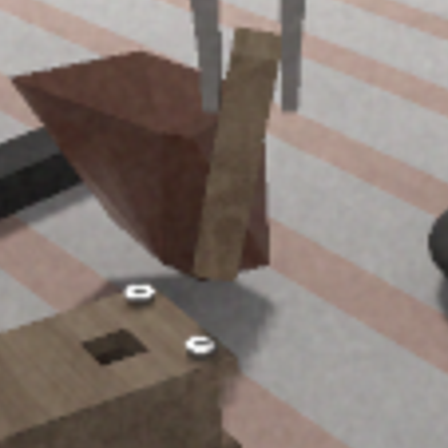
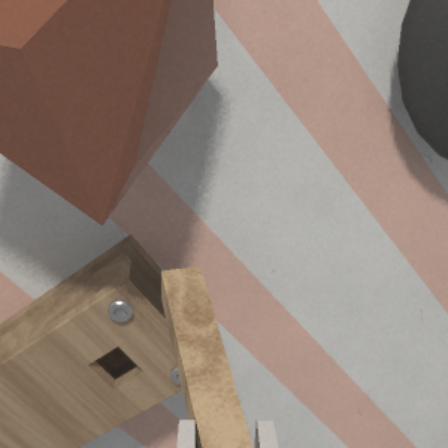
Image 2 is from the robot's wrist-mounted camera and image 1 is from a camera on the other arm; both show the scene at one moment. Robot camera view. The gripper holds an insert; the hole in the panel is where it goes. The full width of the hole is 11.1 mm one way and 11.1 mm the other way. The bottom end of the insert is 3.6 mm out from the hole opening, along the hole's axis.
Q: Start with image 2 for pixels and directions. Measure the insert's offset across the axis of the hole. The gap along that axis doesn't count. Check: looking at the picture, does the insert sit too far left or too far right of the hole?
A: Too far right
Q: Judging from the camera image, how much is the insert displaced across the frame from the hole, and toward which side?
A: 15 mm toward the right
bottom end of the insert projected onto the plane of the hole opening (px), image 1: (216, 278)
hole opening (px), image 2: (116, 368)
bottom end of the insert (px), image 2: (180, 282)
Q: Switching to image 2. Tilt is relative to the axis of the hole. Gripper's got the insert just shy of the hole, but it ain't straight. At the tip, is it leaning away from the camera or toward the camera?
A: Toward
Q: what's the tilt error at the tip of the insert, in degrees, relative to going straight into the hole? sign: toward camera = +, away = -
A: +13°
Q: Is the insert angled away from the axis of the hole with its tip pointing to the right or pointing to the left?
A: left
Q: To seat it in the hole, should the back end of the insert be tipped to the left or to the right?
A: left
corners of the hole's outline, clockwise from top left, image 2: (87, 365), (118, 346), (144, 371), (113, 389)
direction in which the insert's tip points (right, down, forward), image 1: [-0.19, 0.62, 0.76]
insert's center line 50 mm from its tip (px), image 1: (250, 82)
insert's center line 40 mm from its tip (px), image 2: (215, 417)
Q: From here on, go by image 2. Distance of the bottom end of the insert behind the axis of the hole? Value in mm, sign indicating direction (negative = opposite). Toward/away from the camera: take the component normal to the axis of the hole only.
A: -32
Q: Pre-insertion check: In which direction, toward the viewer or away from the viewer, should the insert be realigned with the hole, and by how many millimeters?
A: Away from the viewer, 32 mm
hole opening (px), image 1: (114, 347)
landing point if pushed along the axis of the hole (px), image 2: (181, 275)
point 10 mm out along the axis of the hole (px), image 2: (112, 391)
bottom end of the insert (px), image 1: (216, 264)
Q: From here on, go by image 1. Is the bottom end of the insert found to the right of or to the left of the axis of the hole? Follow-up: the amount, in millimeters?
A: right, 23 mm
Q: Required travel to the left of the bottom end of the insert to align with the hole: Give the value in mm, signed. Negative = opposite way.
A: 23
